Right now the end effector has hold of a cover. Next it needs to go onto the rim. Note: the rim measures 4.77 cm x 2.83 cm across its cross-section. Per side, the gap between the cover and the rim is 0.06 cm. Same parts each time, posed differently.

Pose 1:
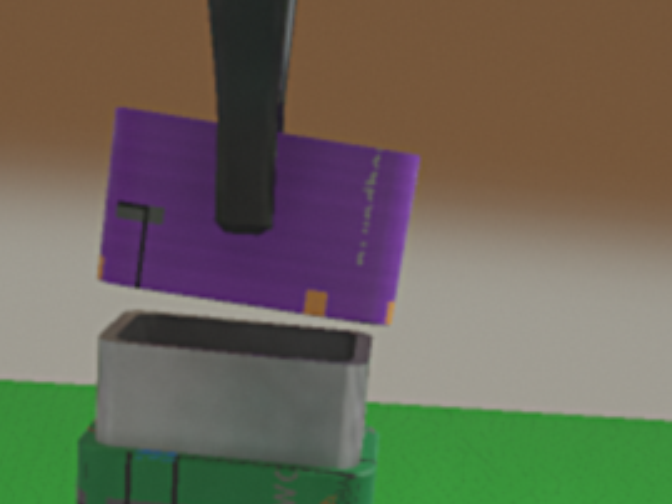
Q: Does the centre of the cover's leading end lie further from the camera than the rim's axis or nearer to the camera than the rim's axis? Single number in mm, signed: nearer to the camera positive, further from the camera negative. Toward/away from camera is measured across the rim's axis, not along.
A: -7.0

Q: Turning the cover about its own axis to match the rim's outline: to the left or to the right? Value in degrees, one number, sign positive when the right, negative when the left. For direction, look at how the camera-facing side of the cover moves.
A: -4

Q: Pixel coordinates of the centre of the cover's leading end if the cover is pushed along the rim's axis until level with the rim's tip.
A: [245, 327]

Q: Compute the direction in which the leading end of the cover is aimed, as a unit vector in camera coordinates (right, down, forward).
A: [-0.15, 0.96, 0.24]

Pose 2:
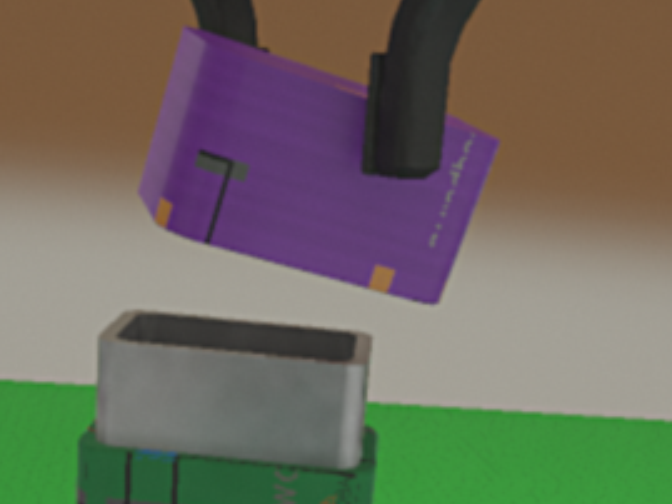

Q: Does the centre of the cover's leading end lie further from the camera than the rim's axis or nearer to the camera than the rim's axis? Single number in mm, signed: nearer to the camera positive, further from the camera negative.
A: -0.7

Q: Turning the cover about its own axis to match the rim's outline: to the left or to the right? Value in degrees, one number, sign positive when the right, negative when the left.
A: -19

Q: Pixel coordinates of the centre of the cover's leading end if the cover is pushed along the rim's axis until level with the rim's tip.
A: [281, 338]

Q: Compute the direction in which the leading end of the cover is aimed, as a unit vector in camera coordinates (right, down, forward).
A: [-0.32, 0.88, 0.35]

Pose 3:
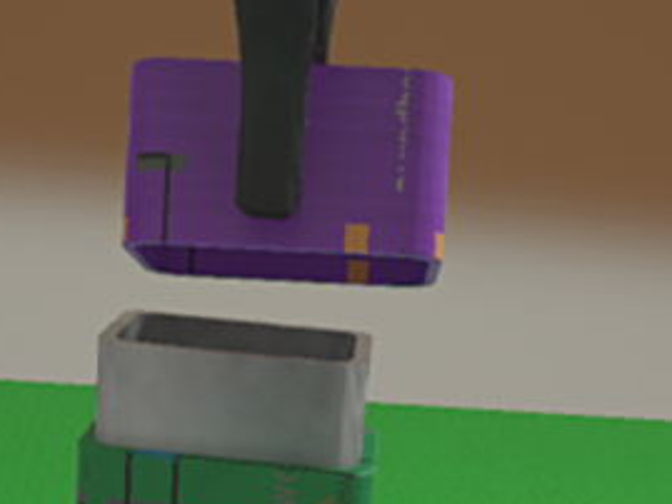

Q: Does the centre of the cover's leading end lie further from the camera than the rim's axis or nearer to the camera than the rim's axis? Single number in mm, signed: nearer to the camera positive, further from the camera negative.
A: 8.2

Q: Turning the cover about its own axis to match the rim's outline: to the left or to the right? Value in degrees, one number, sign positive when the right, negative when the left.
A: 0

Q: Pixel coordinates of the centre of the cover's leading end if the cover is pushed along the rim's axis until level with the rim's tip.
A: [279, 349]

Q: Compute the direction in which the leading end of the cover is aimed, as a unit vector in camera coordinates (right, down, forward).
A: [-0.06, 1.00, 0.01]

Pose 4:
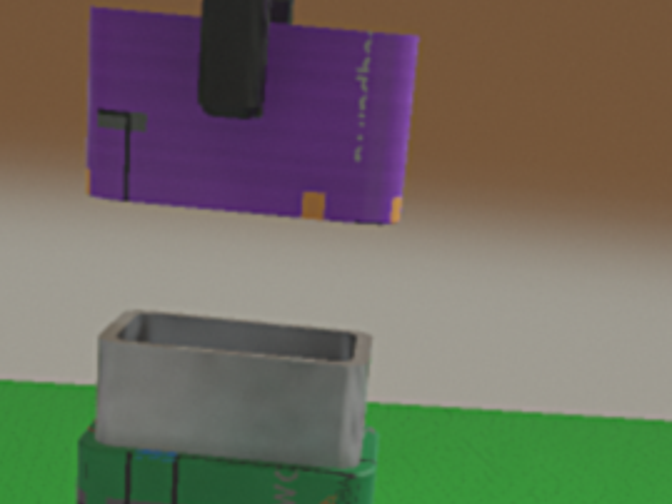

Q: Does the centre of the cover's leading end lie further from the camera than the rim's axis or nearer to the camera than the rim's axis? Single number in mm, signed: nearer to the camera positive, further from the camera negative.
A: 0.0

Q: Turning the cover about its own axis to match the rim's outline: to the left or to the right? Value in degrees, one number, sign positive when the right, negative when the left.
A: 0

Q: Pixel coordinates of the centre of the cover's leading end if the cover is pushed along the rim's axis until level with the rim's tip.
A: [240, 336]

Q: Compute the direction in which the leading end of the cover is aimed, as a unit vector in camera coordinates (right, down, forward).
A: [-0.08, 0.94, 0.34]

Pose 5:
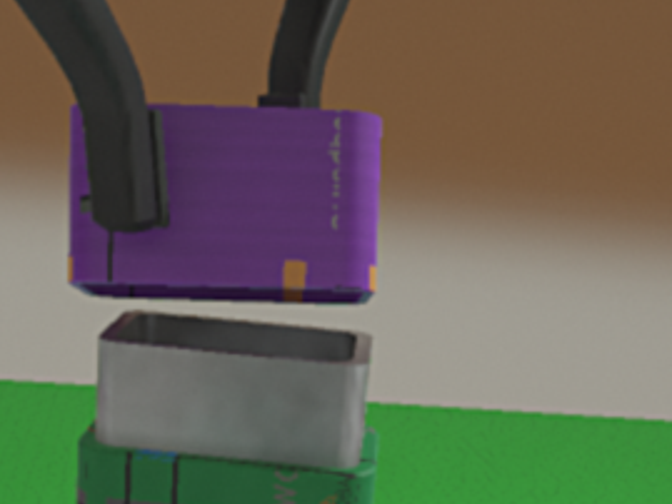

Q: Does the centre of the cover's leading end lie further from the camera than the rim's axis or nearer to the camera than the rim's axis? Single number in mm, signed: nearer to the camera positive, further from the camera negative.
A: -0.4

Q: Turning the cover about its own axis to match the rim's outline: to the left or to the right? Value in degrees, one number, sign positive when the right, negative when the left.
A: -5

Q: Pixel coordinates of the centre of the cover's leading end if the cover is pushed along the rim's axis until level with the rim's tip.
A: [222, 334]

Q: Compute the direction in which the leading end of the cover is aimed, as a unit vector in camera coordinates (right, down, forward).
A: [-0.03, 1.00, 0.07]

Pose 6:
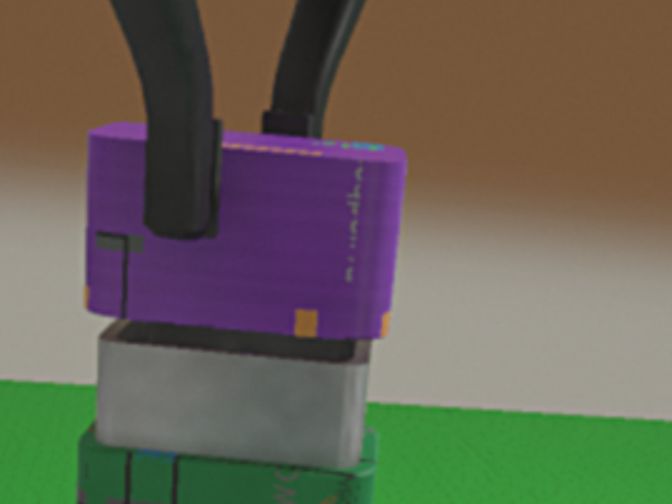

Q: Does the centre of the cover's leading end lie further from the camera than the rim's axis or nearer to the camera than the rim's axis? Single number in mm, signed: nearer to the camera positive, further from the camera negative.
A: 0.0

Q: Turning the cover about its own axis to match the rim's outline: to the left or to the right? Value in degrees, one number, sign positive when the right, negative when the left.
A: -1

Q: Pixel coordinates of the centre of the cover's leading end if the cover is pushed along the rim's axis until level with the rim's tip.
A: [240, 336]

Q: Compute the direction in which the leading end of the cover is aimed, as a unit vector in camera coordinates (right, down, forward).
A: [-0.08, 0.94, 0.34]

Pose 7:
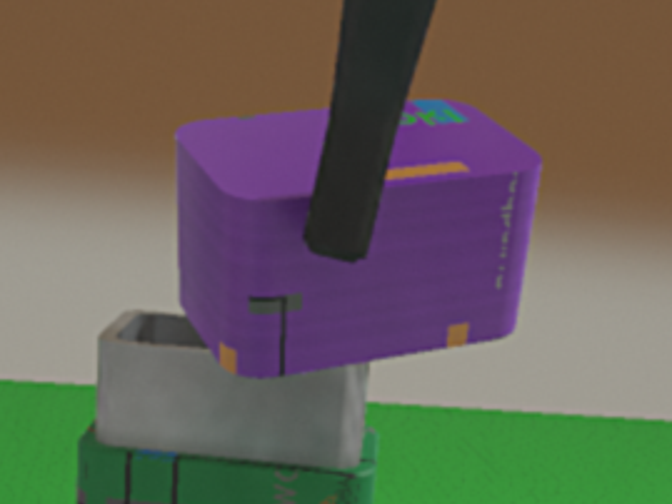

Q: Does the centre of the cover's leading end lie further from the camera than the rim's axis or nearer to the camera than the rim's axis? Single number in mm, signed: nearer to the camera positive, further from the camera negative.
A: 12.9

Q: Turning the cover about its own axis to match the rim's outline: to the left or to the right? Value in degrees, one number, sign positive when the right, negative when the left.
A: -27

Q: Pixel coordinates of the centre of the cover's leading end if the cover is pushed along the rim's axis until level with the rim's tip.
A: [342, 361]

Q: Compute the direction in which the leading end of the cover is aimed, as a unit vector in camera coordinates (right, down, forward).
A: [-0.05, 0.81, 0.59]

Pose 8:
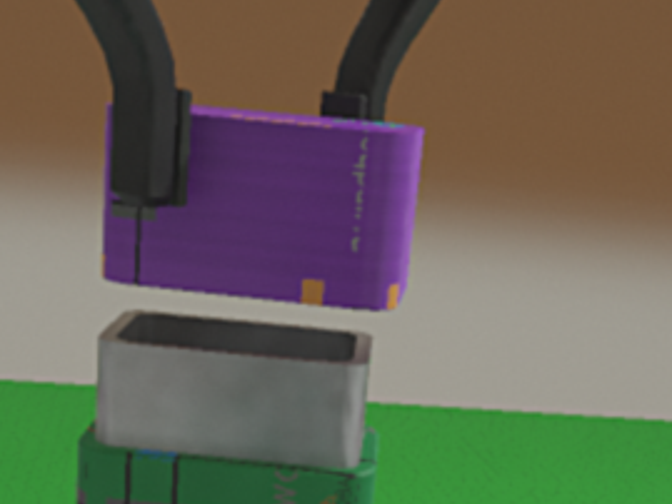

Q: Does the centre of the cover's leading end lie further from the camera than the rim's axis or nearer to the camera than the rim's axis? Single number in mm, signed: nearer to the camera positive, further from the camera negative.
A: -5.6

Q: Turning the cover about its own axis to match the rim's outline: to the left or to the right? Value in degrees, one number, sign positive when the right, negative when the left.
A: 4

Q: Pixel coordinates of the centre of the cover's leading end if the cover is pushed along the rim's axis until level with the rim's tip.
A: [255, 330]

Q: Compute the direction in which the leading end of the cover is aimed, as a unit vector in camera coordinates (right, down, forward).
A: [-0.08, 0.94, 0.32]
